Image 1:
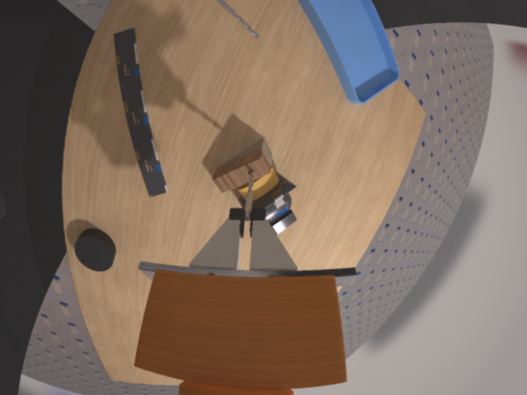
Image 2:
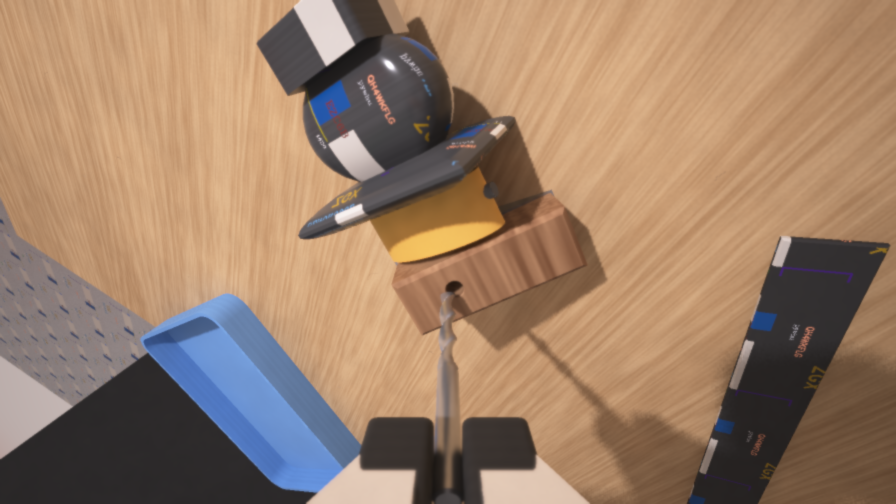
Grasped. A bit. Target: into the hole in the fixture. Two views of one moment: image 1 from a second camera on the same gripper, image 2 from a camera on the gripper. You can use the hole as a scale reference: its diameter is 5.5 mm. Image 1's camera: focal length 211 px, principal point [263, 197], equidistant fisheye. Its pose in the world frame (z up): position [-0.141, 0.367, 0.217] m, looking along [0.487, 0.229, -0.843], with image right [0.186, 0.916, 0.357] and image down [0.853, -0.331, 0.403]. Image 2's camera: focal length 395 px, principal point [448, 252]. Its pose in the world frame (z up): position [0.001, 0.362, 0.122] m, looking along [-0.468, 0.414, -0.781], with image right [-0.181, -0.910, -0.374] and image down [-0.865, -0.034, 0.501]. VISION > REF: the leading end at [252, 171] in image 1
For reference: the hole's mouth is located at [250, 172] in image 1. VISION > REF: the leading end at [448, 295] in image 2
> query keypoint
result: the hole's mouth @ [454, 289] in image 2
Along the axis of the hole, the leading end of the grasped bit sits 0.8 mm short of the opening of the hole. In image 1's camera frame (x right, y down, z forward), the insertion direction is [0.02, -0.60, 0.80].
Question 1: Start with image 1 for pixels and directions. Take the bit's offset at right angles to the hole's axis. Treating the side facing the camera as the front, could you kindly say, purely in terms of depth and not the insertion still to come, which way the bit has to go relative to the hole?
Toward the back

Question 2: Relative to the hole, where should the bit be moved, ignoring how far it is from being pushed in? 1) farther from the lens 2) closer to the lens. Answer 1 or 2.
1

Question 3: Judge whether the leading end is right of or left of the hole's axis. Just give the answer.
right
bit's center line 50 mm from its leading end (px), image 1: [248, 204]
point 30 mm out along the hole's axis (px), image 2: [457, 347]
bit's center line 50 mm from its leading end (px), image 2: [448, 420]
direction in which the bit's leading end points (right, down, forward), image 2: [0.00, -0.36, 0.93]
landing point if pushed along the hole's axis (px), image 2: [448, 294]
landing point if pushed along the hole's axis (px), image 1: [252, 171]

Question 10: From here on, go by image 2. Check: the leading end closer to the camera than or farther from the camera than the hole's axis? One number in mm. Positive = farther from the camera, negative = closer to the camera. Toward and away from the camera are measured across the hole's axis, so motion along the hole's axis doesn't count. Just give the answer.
1.5
